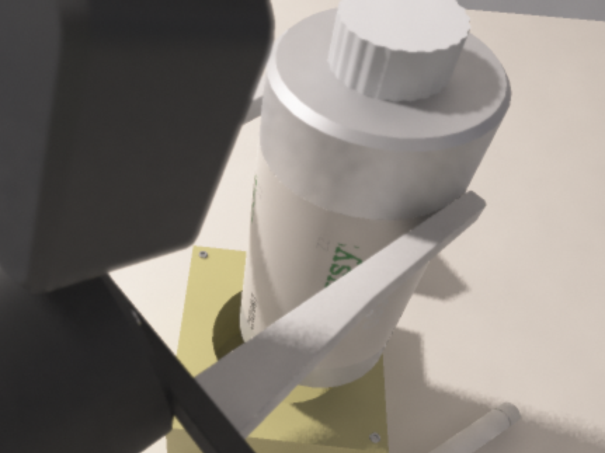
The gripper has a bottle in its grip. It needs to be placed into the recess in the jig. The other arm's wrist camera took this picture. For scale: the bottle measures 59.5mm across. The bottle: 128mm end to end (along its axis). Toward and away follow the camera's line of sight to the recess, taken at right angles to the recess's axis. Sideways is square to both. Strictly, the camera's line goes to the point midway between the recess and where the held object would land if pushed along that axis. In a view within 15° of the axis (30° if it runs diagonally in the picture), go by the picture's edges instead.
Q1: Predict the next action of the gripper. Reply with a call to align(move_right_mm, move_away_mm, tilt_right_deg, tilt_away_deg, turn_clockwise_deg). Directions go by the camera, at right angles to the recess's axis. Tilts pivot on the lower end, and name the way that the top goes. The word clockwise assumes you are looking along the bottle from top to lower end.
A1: align(-10.4, 0.4, 2, -2, 0)
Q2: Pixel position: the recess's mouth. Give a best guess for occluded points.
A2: x=281, y=338
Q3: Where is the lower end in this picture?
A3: x=311, y=325
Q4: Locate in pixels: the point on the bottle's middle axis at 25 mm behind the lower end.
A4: x=322, y=288
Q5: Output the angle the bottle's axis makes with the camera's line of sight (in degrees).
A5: 35
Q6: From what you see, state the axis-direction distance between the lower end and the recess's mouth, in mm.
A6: 18.3
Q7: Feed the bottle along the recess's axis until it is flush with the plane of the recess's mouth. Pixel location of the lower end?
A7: x=303, y=347
